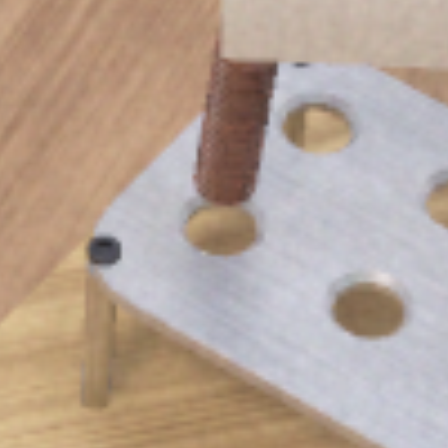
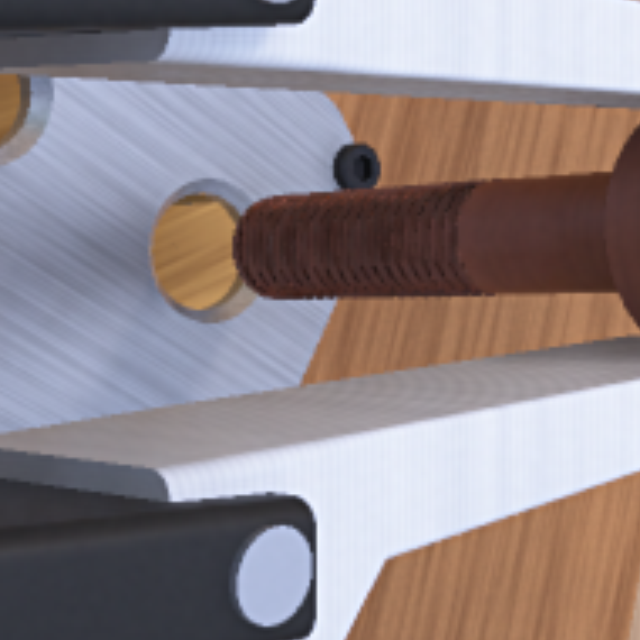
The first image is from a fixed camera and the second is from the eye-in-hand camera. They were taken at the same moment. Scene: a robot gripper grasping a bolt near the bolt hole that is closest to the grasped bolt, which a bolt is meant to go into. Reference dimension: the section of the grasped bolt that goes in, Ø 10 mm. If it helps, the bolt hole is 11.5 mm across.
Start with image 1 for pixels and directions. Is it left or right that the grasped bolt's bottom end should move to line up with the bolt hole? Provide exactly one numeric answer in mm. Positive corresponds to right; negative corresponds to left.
0.3

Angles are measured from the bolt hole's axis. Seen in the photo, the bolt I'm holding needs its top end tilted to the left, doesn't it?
Yes

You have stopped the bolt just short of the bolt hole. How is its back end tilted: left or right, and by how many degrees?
Right, 3°
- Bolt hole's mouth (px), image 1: (222, 222)
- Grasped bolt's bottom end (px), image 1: (224, 185)
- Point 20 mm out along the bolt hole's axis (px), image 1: (231, 135)
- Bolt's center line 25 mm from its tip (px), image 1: (243, 71)
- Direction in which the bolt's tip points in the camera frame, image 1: [-0.15, 0.68, 0.72]
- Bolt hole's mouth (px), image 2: (212, 250)
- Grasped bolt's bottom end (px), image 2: (274, 247)
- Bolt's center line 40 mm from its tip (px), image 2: (583, 233)
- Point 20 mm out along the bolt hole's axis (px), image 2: (353, 243)
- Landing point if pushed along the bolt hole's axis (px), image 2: (214, 250)
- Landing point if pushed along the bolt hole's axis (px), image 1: (220, 222)
